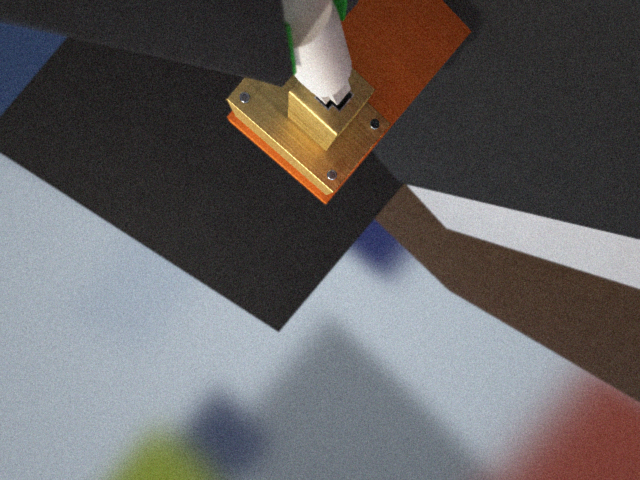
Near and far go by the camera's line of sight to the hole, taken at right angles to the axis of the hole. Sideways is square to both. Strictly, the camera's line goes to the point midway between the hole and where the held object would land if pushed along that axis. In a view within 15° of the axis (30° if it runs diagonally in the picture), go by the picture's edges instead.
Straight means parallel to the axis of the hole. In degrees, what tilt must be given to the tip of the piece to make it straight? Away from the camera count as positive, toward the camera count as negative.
-7.8°
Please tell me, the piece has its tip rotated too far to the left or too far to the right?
Too far to the right.
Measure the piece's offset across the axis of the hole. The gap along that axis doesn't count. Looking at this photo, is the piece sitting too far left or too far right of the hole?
It's sitting too far left.
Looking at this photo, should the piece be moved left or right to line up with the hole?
It should be moved right.
